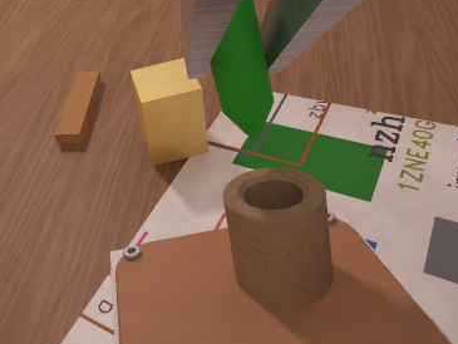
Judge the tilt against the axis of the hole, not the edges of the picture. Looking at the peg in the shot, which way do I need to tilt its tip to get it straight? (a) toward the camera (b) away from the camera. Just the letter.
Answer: a
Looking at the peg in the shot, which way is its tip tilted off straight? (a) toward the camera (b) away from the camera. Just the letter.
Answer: b
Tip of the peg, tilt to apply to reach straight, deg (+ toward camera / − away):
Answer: 3°
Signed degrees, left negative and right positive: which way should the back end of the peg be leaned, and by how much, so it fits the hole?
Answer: +5°
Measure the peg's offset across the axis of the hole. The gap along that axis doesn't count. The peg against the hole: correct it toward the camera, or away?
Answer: toward the camera
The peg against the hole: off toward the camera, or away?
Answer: away
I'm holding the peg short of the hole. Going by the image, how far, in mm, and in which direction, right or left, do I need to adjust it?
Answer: 2.6 mm, right
